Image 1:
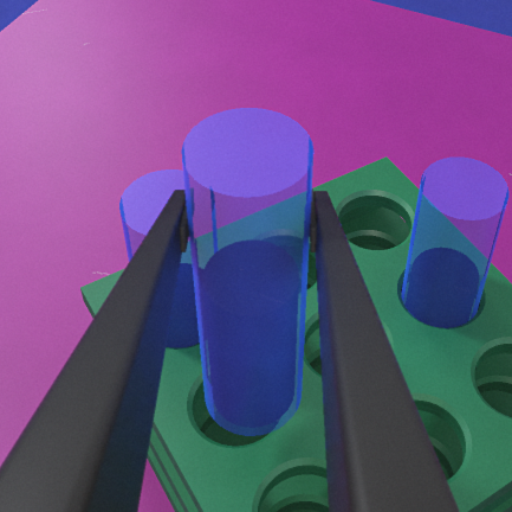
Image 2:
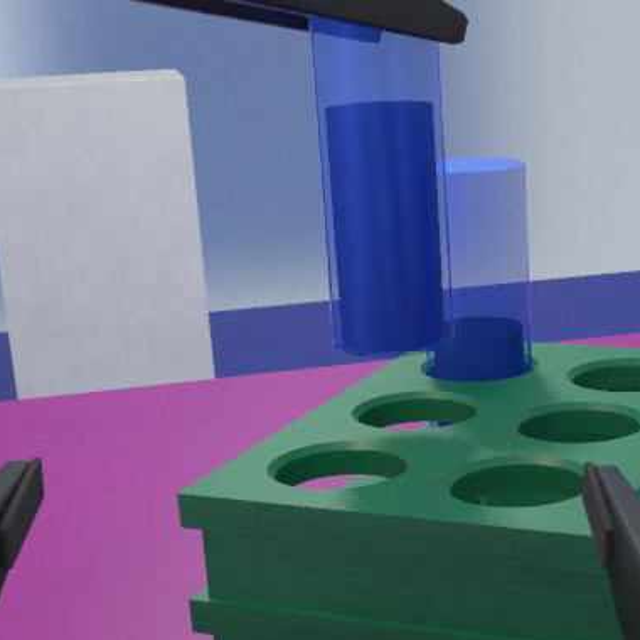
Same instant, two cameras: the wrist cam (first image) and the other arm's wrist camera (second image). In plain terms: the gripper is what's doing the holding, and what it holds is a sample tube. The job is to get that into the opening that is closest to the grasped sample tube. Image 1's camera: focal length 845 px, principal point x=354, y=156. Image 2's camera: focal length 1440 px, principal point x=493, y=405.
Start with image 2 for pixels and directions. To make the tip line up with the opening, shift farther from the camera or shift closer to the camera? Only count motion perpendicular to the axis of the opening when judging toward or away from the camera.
Farther
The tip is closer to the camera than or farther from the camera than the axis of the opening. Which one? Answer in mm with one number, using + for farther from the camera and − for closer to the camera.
-9
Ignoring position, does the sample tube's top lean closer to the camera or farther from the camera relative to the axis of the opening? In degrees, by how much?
0°
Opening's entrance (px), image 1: x=238, y=400
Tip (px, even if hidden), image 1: x=253, y=393
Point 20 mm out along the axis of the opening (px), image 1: x=236, y=363
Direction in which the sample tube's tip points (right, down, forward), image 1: [-0.07, 0.73, 0.68]
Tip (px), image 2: x=394, y=343
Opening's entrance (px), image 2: x=417, y=409
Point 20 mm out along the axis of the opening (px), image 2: x=412, y=325
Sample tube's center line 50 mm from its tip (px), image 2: x=379, y=115
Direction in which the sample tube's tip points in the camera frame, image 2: [0.04, 0.96, 0.29]
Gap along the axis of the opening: 18 mm
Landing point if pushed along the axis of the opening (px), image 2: x=399, y=422
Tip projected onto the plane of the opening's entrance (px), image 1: x=254, y=427
